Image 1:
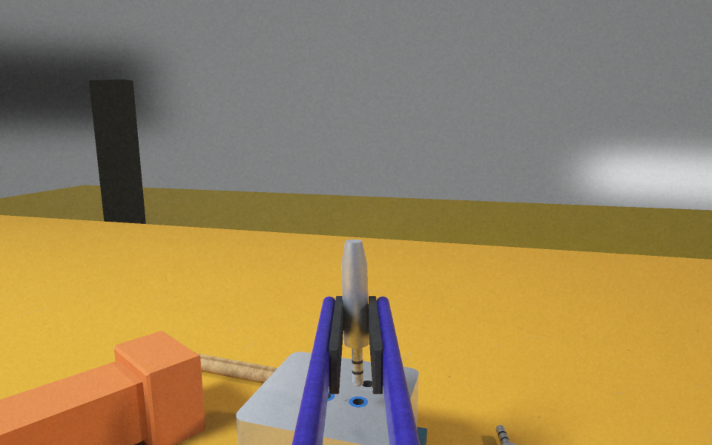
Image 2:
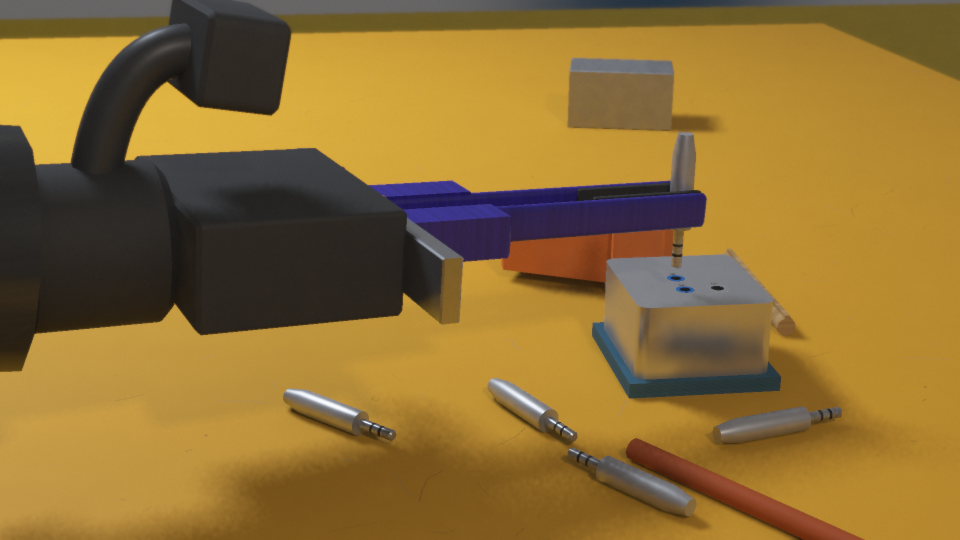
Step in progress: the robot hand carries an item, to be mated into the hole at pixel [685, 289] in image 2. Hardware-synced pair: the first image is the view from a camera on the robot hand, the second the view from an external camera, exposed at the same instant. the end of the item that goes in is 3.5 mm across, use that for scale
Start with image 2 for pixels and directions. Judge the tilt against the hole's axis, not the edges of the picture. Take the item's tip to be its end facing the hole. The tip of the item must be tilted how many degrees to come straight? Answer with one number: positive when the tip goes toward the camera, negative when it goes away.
-2.4°

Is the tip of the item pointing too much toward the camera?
Yes

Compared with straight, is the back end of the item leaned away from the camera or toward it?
Away from the camera

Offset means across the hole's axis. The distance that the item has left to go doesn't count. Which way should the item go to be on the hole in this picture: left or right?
right

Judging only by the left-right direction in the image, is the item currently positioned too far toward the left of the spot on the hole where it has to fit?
Yes

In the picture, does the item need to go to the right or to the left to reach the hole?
It needs to go to the right.

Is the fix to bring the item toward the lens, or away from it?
Away from the lens, 2.2 mm.

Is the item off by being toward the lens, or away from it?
Toward the lens, 2.2 mm.

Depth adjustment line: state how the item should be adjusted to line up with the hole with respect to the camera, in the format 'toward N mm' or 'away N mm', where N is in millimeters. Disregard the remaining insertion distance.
away 2.2 mm
